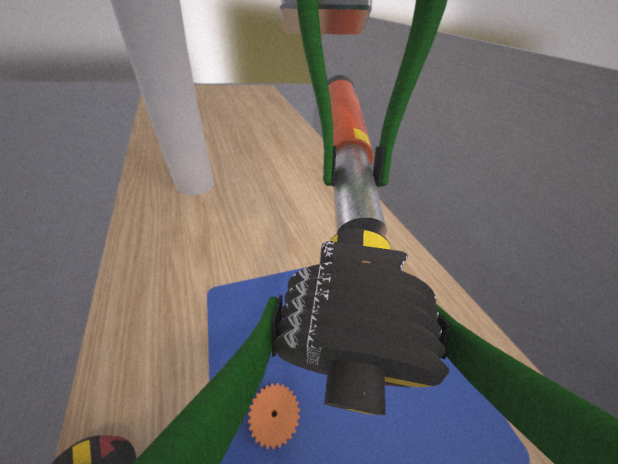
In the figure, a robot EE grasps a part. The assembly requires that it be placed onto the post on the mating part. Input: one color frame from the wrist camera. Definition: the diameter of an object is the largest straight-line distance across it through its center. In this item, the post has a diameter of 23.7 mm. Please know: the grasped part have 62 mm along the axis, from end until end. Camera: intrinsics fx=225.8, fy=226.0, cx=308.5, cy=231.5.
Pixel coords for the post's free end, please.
(361, 234)
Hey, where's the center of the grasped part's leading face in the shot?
(358, 247)
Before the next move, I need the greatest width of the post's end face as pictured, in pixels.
51 px
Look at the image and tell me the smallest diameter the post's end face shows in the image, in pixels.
30 px
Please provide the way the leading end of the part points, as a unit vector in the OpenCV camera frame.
[0.17, -0.77, 0.61]
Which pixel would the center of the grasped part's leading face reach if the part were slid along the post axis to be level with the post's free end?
(357, 238)
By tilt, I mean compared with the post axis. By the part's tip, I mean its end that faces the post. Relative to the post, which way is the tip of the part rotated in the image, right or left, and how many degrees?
Right, 9 degrees
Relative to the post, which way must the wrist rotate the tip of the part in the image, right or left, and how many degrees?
Left, 9 degrees
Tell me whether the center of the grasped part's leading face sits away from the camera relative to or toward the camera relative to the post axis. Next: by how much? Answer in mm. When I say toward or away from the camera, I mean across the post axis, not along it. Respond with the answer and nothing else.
away, 3.4 mm
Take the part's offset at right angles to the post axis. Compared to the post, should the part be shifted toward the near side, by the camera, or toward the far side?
Toward the near side, 3.4 mm.
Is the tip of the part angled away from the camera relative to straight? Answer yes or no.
yes
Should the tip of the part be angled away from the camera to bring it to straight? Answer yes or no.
no
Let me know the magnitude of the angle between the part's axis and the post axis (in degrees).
9°
